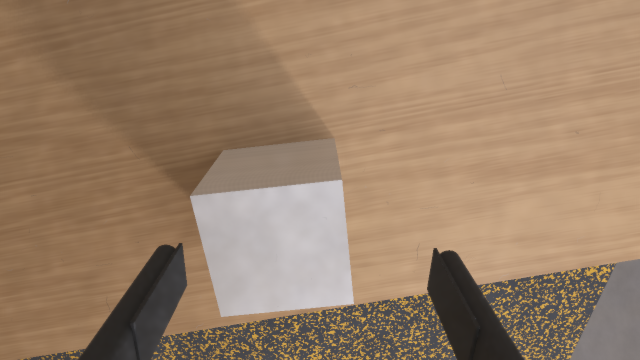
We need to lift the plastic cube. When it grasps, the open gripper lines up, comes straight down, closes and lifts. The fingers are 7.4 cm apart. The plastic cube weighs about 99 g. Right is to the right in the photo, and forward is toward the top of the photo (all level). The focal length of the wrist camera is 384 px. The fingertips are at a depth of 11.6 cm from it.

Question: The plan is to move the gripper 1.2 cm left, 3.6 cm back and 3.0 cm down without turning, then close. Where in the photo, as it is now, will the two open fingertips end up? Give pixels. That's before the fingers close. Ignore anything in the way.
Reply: (189, 296) and (370, 299)

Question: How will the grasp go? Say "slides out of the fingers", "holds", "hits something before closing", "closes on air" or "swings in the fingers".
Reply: slides out of the fingers

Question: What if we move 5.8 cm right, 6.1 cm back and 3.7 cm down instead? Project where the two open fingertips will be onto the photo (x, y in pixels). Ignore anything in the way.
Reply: (358, 330) and (521, 333)

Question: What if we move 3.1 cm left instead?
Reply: (81, 265) and (328, 269)
